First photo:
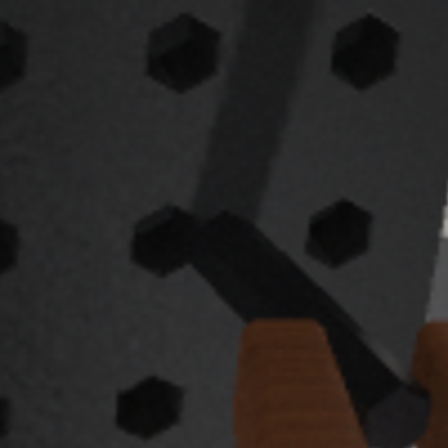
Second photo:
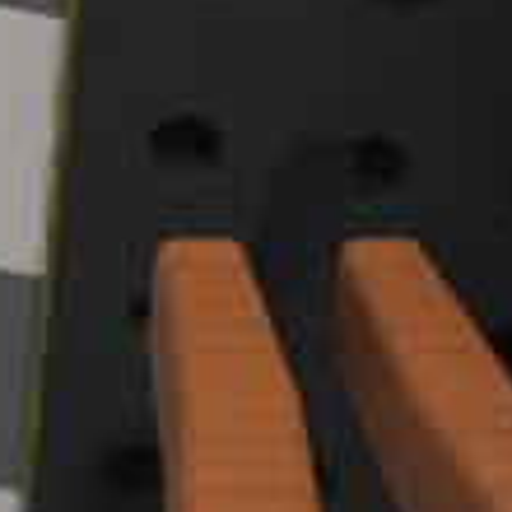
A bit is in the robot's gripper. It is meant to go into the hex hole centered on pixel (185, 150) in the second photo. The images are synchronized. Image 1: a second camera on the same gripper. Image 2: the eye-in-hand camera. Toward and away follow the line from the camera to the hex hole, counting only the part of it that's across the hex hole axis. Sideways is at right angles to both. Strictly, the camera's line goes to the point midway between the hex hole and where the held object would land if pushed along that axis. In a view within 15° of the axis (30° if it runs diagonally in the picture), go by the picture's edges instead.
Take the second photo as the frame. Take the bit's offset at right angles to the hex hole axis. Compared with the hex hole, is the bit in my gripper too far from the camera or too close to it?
It's too far from the camera.
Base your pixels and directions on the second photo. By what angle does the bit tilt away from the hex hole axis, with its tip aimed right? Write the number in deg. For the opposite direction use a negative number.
9.2
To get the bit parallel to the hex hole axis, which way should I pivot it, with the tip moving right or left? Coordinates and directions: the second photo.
left
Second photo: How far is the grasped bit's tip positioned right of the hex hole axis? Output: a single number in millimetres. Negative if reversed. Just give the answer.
14.2
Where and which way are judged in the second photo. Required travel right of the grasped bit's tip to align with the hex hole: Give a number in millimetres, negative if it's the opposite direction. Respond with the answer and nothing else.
-14.2
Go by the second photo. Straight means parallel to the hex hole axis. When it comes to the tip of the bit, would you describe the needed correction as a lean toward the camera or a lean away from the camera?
Toward
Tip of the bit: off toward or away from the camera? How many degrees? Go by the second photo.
Away, 2.6°
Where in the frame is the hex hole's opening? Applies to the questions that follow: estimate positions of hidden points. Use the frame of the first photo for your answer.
[340, 233]
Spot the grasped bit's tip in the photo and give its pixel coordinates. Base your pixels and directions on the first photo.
[219, 242]
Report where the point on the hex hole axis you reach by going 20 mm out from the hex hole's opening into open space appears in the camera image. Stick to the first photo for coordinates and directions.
[409, 321]
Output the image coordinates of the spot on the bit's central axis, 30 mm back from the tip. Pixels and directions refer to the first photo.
[359, 381]
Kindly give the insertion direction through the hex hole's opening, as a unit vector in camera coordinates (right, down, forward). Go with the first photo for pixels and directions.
[-0.15, -0.52, 0.84]
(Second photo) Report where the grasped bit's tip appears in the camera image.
[319, 166]
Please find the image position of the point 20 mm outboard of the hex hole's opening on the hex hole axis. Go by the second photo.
[190, 240]
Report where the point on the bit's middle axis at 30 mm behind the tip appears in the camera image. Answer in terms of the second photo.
[296, 303]
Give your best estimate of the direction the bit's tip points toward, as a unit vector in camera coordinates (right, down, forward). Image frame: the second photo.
[0.31, -0.48, 0.82]
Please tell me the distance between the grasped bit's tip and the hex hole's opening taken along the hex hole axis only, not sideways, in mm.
0.7 mm
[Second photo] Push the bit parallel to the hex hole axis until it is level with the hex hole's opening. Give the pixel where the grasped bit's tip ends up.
[318, 163]
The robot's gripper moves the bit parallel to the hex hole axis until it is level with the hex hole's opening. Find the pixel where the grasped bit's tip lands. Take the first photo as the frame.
[217, 239]
